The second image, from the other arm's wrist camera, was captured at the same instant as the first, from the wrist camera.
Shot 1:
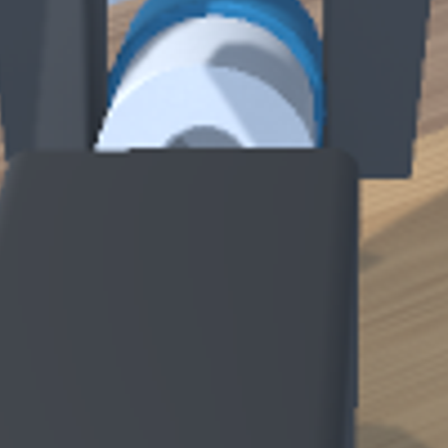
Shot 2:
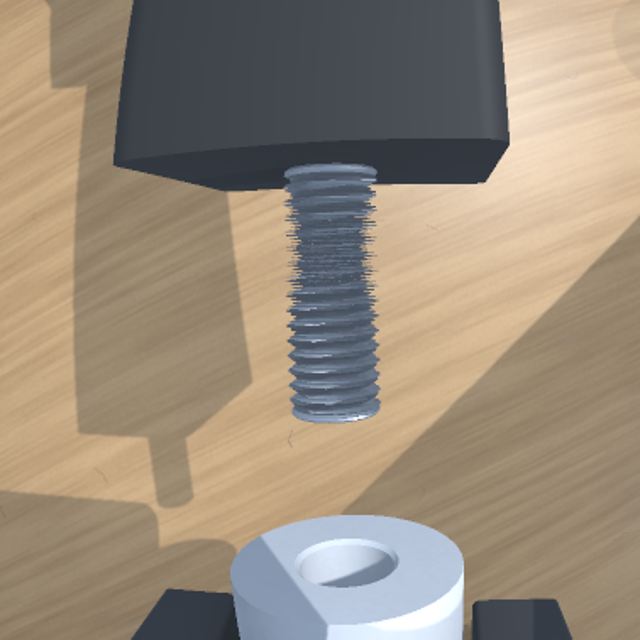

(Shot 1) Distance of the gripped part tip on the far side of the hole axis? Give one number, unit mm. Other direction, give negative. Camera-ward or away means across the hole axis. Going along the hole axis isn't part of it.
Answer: 0.3
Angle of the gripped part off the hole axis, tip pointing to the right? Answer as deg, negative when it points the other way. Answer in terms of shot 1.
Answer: 0
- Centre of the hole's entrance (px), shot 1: x=204, y=173
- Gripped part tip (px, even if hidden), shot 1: x=199, y=225
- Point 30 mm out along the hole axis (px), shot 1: x=185, y=286
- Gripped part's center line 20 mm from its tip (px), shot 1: x=186, y=310
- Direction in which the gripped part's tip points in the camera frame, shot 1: [0.01, -0.36, 0.93]
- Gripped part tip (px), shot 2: x=335, y=412
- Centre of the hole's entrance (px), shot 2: x=346, y=561
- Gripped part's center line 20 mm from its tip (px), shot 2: x=330, y=178
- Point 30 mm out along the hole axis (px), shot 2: x=333, y=229
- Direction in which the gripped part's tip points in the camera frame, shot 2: [0.00, 0.97, 0.24]
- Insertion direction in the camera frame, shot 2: [0.00, 0.97, 0.24]
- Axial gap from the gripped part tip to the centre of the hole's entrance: 14.3 mm
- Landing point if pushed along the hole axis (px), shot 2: x=344, y=559
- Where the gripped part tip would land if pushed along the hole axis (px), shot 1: x=207, y=176
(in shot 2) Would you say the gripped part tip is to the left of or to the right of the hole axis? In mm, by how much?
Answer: 0.2 mm left
